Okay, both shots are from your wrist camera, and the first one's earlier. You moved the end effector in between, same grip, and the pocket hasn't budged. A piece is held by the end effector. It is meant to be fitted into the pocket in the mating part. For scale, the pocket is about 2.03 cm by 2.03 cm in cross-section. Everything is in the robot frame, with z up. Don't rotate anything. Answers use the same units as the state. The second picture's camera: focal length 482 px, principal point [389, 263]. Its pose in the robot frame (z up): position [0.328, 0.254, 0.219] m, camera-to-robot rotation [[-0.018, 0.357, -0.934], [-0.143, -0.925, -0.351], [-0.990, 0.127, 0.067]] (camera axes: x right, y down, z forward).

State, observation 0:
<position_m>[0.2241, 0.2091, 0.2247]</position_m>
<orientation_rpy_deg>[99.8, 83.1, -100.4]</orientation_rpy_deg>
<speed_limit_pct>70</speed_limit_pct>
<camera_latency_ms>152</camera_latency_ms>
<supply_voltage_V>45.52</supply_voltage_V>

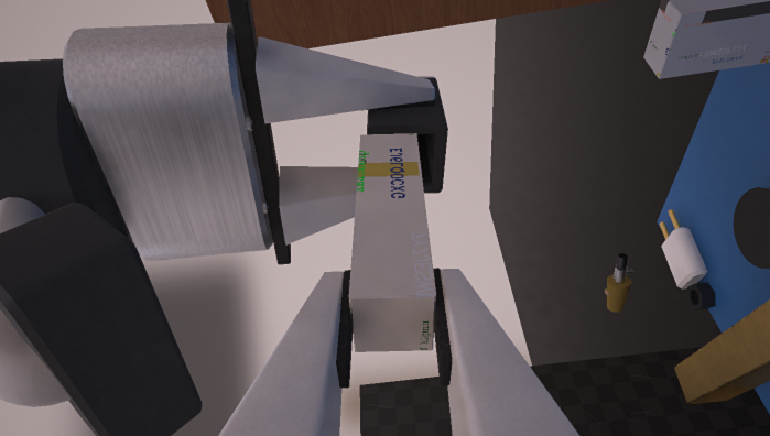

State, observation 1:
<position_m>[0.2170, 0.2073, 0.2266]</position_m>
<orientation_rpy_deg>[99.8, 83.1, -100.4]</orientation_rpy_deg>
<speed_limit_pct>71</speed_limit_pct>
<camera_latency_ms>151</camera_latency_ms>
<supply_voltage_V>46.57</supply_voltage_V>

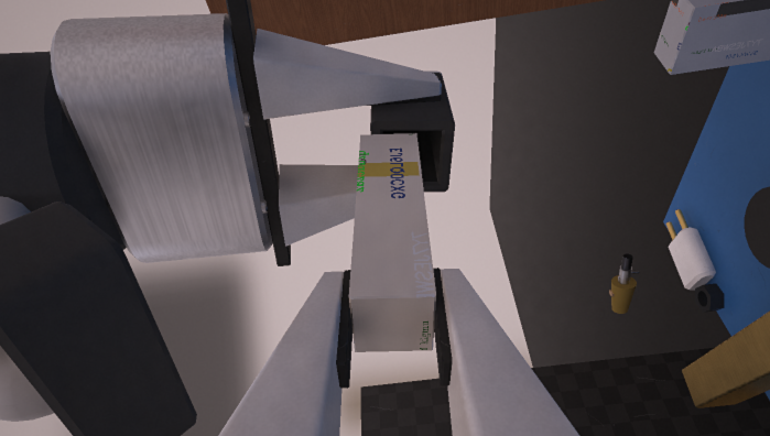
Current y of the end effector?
0.2073
